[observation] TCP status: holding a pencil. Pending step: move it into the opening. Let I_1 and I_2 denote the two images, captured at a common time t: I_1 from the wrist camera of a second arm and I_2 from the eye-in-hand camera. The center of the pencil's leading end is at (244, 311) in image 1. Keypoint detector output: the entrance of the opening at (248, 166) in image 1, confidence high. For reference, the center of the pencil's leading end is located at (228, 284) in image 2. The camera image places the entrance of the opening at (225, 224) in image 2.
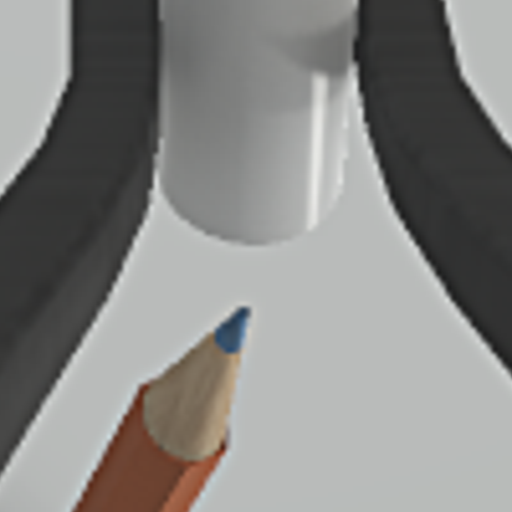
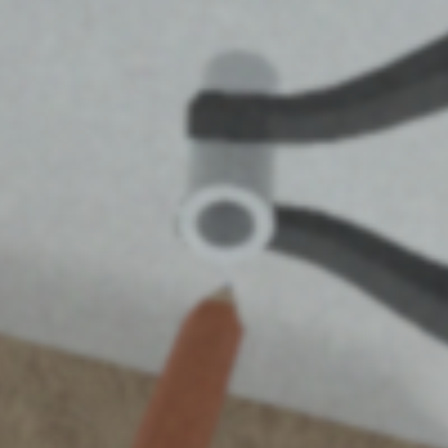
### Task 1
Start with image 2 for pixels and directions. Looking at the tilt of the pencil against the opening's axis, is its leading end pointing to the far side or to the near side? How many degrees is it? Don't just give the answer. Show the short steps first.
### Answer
If it were straight, the pencil would be seen about 38° from end-on
It's seen about 22° from end-on
Its tail end leans 38 - 22 = 16° to the near side, so its leading end points to the far side
Answer: 16° to the far side
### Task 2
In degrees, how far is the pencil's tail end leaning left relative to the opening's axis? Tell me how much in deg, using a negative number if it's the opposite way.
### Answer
+5
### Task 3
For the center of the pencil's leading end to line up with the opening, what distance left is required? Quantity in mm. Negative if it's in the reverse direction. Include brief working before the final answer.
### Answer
Leading end at (228, 284), opening at (225, 224)
Gap along the axis ≈ 17.2 mm
Pushed straight in, it lands at (233, 226)
Its miss has a component of 8.8 px right
Scale that way ≈ 5.69 px/mm
Offset = 8.8 / 5.69 = 1.5 mm
Answer: +1.5
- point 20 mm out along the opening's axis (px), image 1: (241, 316)
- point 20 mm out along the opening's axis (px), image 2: (218, 293)
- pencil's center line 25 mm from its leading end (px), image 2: (208, 340)
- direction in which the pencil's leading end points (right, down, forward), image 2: [0.27, -0.34, 0.90]
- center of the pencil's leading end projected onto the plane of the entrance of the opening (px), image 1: (251, 180)
